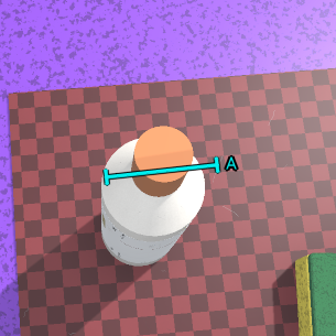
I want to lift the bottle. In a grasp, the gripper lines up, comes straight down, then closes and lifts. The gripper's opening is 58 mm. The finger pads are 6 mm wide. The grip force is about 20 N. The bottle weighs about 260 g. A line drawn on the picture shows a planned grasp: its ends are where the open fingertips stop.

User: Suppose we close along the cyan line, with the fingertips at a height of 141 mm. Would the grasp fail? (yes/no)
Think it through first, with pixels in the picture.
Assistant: Open fingertips: [106, 177] and [217, 164]
Way in: clear.
The fingers overlap it by 24 mm from their tips.
Width at the pads: 27 mm
Once gripped, the pads press on it head-on.
Weight: about 260 g
Center of mass: [145, 206], 1 mm horizontally from the middle of where it's gripped
The pads can hold that.
Answer: no
